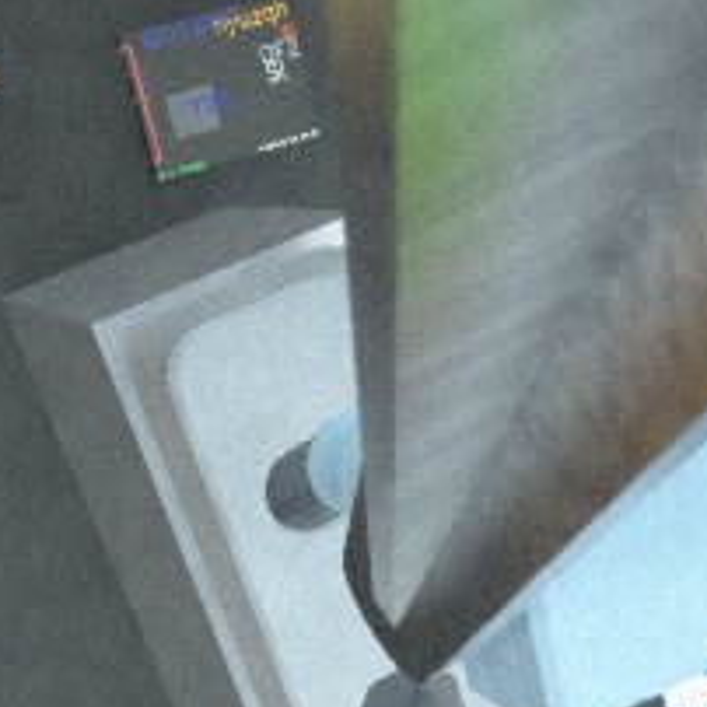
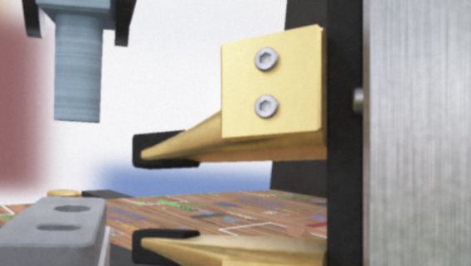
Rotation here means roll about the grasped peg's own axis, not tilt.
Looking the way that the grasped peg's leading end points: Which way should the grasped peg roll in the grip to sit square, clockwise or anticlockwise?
Anticlockwise
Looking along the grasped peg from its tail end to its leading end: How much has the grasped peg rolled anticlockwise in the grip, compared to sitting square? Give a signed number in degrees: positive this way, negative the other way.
-7
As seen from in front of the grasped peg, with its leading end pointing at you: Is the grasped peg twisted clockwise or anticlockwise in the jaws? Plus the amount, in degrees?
7 degrees anticlockwise
